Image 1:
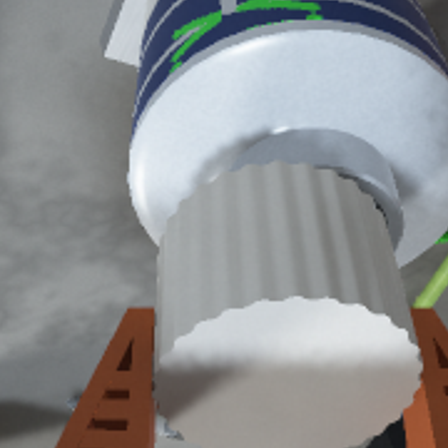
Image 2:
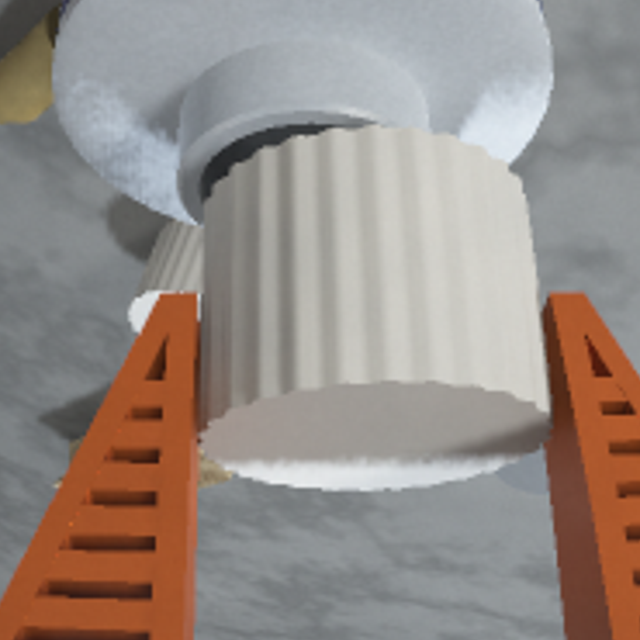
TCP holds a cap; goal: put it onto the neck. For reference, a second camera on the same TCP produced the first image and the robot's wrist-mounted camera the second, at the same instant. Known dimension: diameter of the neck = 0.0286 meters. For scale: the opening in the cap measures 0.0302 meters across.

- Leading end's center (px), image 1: (274, 255)
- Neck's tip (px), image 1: (314, 238)
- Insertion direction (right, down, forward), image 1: [0.00, -0.75, 0.66]
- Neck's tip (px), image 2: (305, 191)
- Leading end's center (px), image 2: (365, 217)
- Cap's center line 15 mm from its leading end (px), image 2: (371, 345)
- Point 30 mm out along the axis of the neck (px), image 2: (312, 447)
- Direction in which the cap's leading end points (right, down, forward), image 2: [0.00, -0.88, 0.48]
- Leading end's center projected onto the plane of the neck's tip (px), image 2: (363, 191)
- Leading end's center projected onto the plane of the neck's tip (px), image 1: (273, 238)
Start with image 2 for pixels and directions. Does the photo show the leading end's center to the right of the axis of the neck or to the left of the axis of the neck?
Right
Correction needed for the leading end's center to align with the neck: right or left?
Left
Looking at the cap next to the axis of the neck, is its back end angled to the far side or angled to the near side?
Far side
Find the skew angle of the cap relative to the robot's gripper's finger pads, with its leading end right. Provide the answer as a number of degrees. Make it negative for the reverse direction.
0
